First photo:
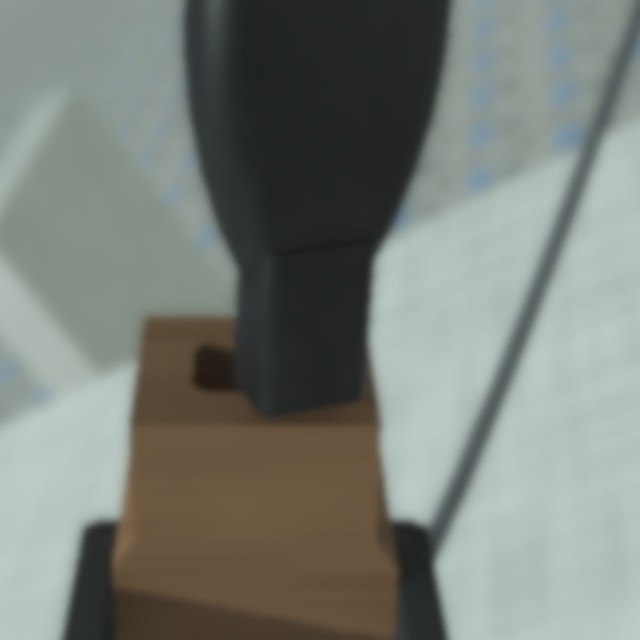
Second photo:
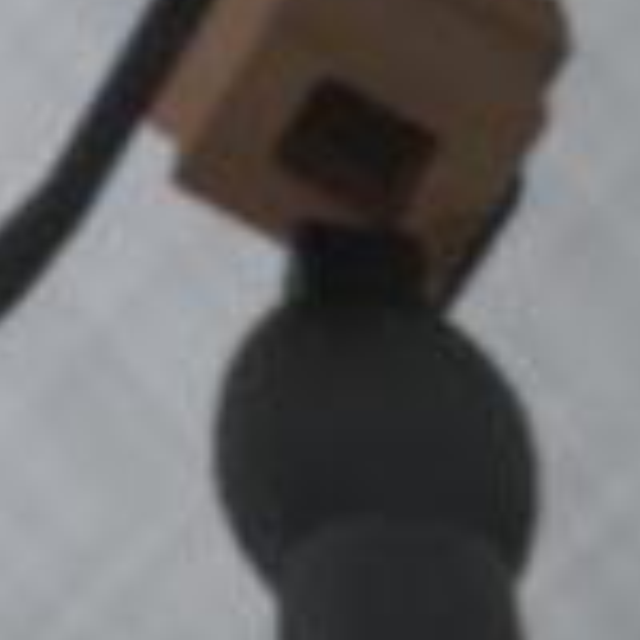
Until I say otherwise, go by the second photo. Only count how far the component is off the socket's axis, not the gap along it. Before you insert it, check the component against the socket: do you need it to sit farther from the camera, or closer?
Closer

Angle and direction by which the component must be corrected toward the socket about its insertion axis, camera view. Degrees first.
22° clockwise

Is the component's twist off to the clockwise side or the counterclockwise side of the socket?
counterclockwise

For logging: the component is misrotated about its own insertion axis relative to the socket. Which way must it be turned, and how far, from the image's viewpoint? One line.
clockwise 22 degrees

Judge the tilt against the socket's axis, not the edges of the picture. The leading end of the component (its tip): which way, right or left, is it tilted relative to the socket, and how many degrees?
Left, 3°
